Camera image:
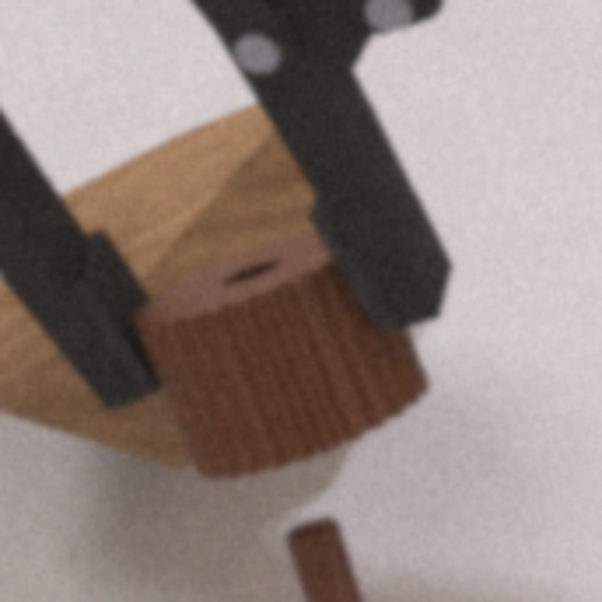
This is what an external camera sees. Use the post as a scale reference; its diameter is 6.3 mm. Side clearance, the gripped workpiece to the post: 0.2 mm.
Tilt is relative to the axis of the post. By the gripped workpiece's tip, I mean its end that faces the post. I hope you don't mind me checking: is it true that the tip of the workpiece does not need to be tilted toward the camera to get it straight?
No
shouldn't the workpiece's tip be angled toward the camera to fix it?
yes
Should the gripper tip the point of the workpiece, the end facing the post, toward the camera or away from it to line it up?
Toward the camera
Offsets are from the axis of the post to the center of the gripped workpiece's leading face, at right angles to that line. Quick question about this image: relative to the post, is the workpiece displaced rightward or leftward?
It's displaced rightward.
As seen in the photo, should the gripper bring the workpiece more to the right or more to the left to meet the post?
It should bring it more to the left.
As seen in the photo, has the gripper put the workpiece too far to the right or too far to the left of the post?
It has put it too far to the right.
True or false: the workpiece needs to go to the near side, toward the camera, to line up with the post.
False
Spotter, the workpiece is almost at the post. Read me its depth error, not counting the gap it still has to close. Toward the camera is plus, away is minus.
+3.5 mm
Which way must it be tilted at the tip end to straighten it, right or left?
left
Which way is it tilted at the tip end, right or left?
right
